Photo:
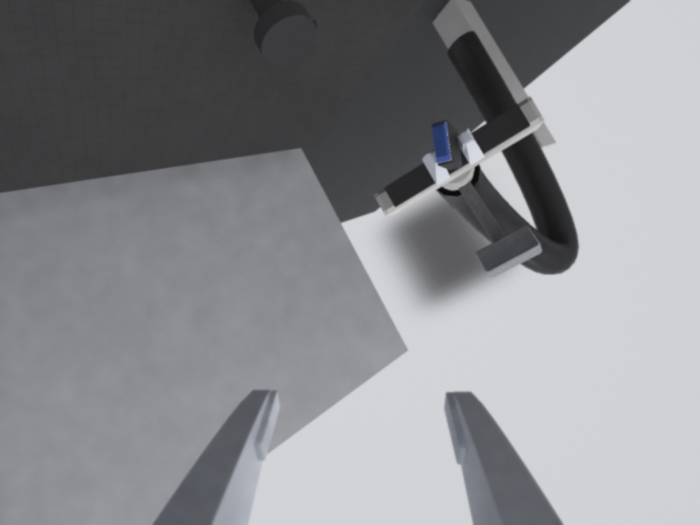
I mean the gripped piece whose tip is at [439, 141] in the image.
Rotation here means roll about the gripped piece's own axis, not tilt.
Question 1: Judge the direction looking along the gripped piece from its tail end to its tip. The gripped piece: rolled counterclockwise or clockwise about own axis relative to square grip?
Counterclockwise
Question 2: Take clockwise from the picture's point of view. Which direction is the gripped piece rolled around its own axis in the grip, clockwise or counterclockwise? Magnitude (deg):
Clockwise, 22 degrees
